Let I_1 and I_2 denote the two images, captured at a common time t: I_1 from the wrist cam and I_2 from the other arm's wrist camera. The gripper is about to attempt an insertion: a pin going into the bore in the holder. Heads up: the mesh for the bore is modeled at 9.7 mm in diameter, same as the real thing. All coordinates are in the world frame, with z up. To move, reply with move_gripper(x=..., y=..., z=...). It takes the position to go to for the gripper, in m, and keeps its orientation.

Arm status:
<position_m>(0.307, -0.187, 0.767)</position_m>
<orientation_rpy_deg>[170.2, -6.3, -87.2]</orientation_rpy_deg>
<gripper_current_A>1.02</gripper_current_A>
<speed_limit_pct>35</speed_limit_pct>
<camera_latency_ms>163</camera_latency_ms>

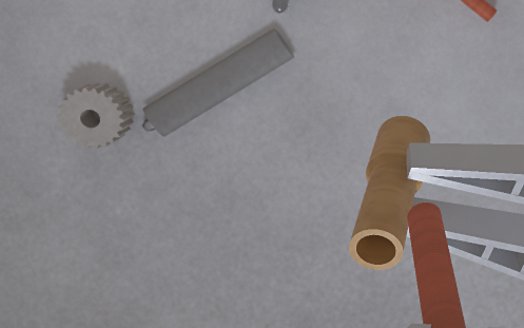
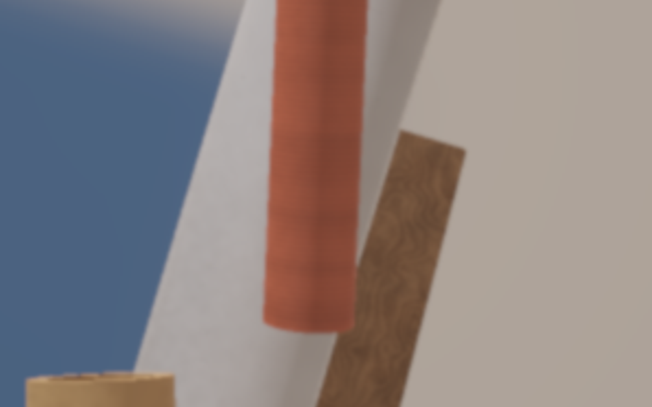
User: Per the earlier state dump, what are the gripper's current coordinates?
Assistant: (0.307, -0.187, 0.767)
